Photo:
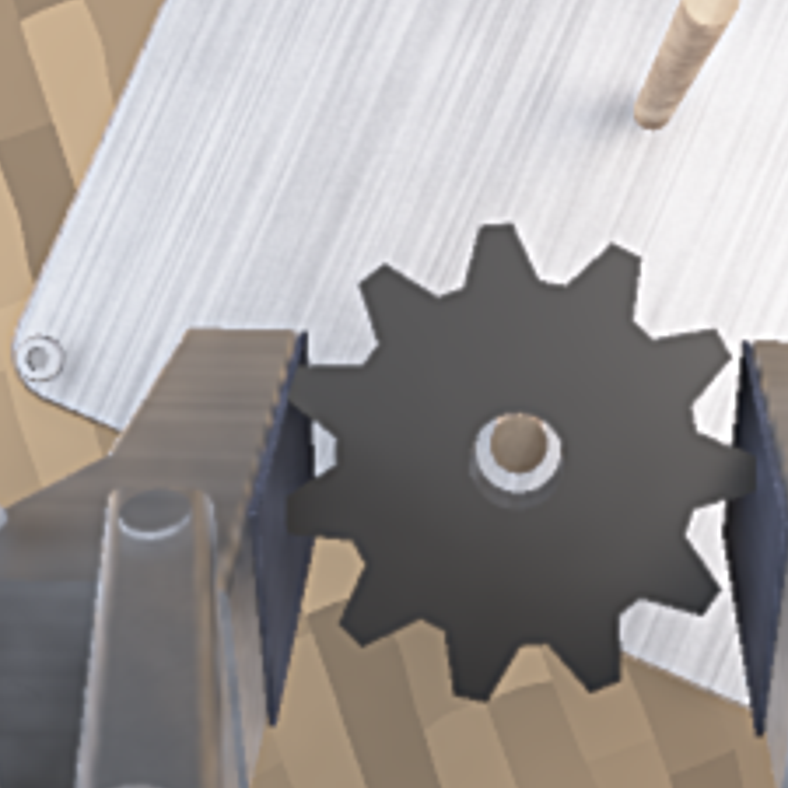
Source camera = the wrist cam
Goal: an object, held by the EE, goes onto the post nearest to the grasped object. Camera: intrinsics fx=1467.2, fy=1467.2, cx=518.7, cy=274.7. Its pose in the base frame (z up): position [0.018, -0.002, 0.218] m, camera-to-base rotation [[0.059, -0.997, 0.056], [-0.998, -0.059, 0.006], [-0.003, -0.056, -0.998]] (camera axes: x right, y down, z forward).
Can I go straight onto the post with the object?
Yes. It's lined up and straight, so slide it straight on.
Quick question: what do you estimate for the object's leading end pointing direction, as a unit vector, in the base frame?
[0.00, 0.00, -1.00]
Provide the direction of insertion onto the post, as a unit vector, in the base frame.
[0.00, 0.00, -1.00]
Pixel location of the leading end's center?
[518, 449]
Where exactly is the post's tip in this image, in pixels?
[519, 444]
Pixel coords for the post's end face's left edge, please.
[490, 444]
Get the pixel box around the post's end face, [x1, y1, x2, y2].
[490, 415, 548, 474]
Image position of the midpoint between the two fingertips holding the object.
[522, 435]
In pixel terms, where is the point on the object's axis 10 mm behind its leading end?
[517, 457]
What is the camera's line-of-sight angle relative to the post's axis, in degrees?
3°
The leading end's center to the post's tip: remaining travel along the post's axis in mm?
Hard to tell from nearly end-on: probably 5 to 20 mm. A look from the side would settle it.
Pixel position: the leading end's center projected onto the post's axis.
[518, 453]
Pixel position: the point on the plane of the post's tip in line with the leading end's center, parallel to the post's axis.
[518, 441]
